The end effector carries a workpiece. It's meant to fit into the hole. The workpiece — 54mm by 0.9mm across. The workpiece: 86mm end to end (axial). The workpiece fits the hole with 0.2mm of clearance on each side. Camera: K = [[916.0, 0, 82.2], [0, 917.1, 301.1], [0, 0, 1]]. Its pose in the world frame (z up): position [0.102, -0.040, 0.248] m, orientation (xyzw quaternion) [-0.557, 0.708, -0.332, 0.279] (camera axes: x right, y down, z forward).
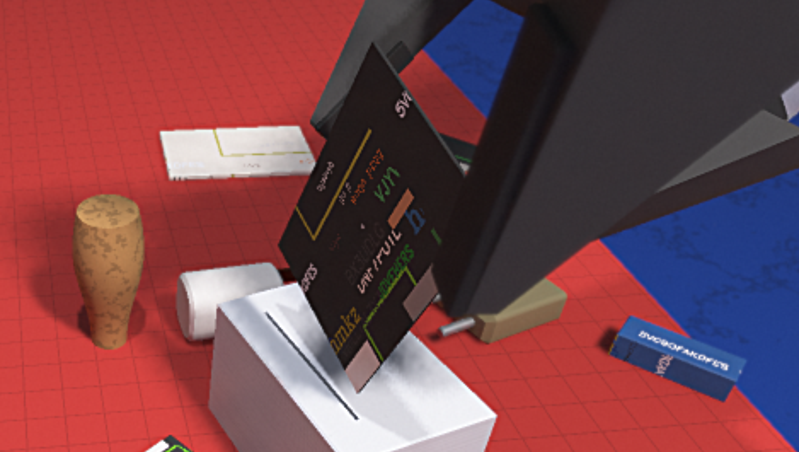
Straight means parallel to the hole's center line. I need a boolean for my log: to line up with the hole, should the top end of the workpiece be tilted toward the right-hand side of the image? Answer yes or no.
no
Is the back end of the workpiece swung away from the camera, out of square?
No
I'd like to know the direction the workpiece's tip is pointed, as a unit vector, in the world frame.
[0.37, 0.02, -0.93]
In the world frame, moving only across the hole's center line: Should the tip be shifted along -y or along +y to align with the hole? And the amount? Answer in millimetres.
0 mm
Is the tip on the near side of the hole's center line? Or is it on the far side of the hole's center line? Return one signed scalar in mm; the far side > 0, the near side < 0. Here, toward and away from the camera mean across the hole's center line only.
0
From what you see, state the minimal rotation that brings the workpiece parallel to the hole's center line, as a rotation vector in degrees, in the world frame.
[-1, 21, 0]
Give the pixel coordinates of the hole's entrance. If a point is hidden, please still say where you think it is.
[308, 362]
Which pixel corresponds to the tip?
[316, 316]
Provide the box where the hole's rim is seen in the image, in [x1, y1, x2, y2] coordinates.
[264, 313, 357, 418]
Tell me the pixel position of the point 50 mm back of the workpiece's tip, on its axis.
[374, 219]
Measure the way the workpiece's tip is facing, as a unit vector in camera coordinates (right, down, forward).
[-0.08, 0.51, 0.86]
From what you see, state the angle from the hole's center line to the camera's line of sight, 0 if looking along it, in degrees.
49°
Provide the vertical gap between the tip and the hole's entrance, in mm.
19 mm
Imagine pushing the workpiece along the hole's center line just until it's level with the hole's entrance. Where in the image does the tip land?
[308, 362]
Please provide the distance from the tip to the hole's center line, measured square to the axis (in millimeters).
0 mm
